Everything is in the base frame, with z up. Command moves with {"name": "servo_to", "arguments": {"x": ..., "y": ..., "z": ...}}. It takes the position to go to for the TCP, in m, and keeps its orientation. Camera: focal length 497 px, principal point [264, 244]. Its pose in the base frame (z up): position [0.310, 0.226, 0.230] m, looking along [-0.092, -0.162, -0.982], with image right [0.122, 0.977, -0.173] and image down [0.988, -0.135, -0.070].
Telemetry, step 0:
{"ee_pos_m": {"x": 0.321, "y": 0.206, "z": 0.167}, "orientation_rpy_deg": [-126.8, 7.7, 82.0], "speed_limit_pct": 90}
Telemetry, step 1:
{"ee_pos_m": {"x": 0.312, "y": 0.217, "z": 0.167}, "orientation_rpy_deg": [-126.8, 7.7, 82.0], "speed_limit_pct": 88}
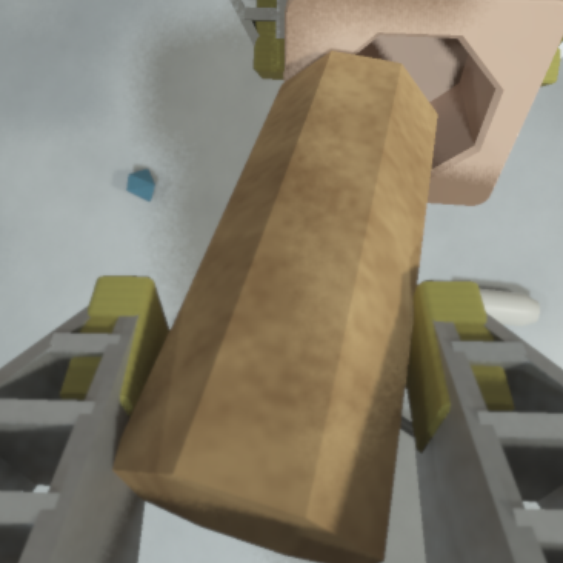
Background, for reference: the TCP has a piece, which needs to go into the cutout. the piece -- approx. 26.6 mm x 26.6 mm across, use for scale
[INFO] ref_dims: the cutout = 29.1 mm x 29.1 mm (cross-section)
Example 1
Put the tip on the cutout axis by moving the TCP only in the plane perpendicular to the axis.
{"name": "servo_to", "arguments": {"x": 0.314, "y": 0.225, "z": 0.166}}

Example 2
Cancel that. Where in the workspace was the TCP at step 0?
{"x": 0.321, "y": 0.206, "z": 0.167}
